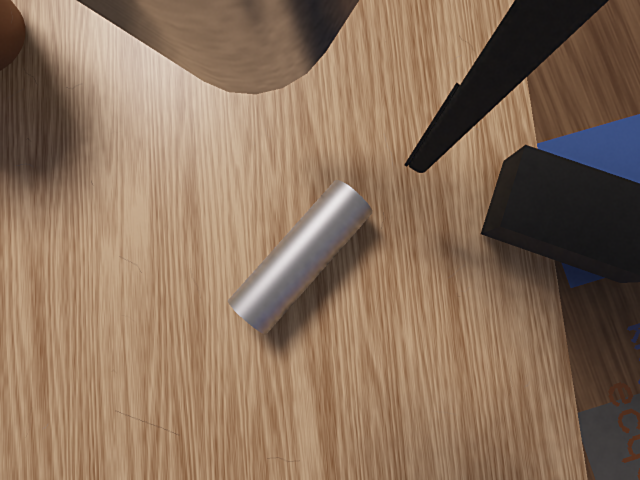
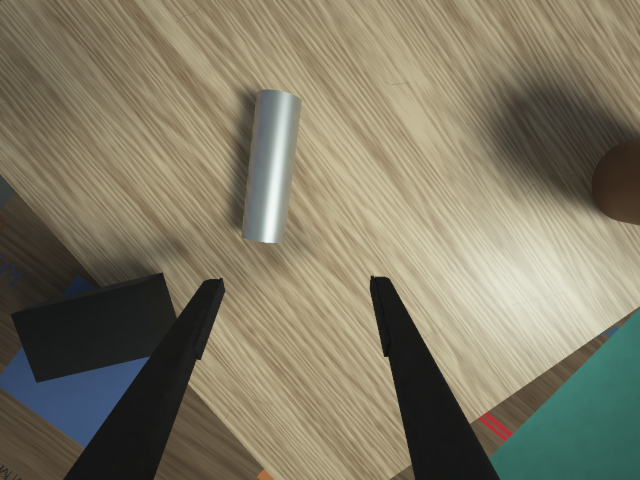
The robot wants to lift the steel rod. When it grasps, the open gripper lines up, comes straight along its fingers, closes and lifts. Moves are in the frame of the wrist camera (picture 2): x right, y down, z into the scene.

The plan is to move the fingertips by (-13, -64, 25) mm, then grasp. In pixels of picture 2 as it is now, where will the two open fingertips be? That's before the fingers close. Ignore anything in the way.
(212, 153) and (336, 151)

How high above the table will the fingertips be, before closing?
13 mm

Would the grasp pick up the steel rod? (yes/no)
yes
